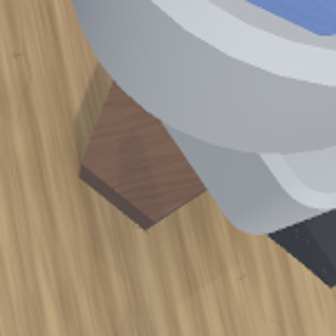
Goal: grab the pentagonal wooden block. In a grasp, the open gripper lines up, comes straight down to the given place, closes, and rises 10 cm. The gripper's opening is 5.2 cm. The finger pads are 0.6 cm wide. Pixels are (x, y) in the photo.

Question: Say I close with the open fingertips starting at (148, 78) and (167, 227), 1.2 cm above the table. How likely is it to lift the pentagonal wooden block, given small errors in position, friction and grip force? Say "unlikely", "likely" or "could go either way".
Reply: could go either way
